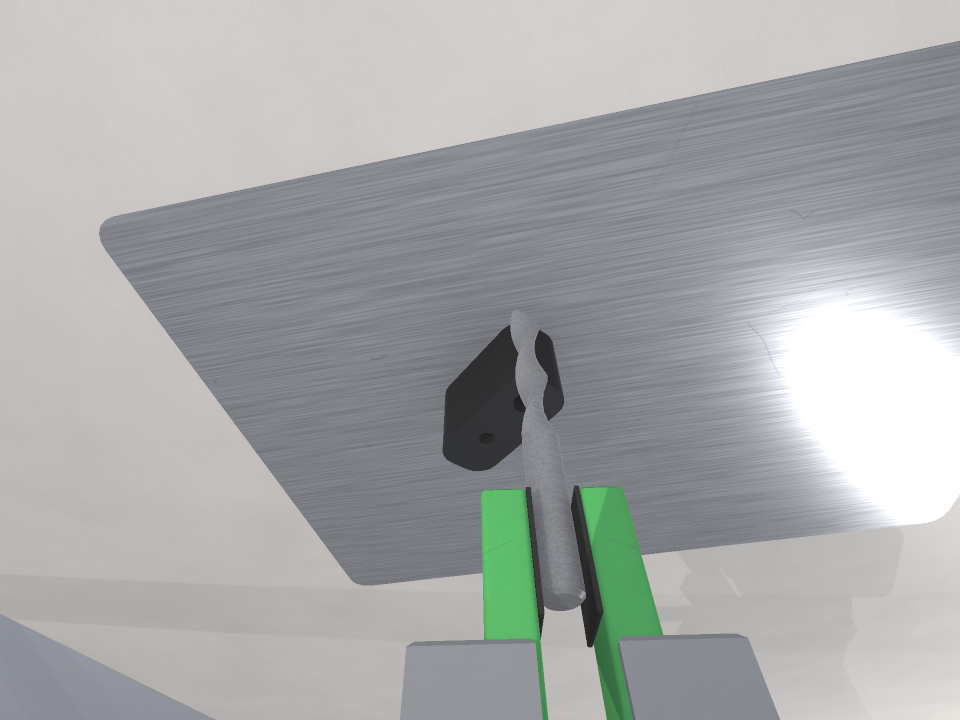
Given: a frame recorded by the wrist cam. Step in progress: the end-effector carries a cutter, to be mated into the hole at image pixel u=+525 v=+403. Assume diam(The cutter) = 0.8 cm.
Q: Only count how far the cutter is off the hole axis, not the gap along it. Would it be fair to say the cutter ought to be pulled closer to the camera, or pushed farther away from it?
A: pushed
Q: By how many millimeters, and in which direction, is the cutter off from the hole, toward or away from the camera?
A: 36.4 mm toward the camera
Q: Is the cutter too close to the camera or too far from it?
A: Too close
